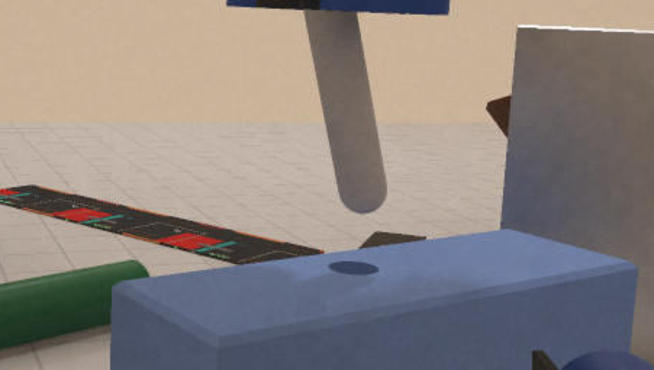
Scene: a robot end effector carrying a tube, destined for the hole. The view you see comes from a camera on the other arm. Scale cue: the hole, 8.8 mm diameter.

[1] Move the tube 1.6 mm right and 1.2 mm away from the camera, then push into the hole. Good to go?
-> Not yet. That move goes the wrong way. Swing the tube's upper end 13° right and 11° away from the camera, pivoting on its tip. Move the tube 1.6 mm left and 1.2 mm away from the camera. Then push it straight in.
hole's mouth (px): (353,267)
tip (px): (366,211)
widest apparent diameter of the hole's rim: 51 px
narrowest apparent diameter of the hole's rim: 13 px
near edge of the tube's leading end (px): (367,215)
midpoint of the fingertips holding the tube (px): (332,10)
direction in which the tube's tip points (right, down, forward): [0.20, 0.93, 0.31]
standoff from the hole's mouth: 10.2 mm
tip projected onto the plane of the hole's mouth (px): (363,270)
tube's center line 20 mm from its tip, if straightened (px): (374,92)
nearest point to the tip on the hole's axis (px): (357,209)
